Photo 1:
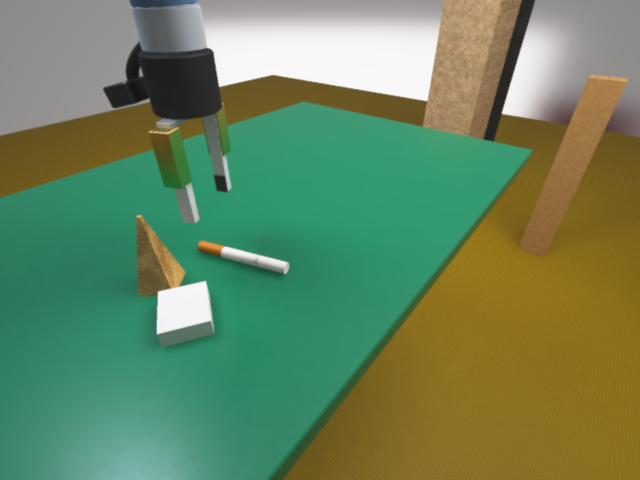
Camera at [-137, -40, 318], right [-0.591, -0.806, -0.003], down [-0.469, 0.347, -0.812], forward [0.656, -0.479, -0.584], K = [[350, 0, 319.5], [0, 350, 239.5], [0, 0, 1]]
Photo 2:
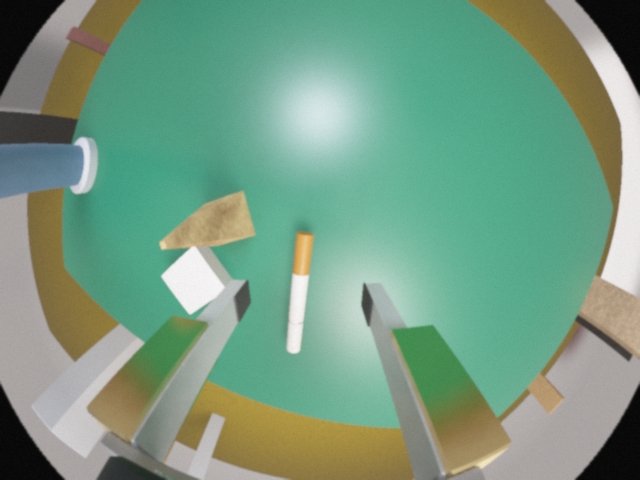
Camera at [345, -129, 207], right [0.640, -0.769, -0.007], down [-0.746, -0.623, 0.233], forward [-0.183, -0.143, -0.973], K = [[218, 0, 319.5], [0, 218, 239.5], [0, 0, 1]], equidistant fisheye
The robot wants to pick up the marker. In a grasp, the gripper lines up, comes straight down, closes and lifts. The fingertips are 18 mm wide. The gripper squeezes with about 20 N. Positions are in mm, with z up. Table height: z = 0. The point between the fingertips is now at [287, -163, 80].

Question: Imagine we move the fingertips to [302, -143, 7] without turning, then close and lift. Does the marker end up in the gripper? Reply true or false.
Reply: true

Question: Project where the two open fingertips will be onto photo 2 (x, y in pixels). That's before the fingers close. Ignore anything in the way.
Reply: [265, 233] and [343, 234]

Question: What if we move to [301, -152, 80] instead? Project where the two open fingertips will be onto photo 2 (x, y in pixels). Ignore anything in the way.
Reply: [247, 267] and [364, 269]

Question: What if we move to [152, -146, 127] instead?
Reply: [152, 394] and [225, 418]
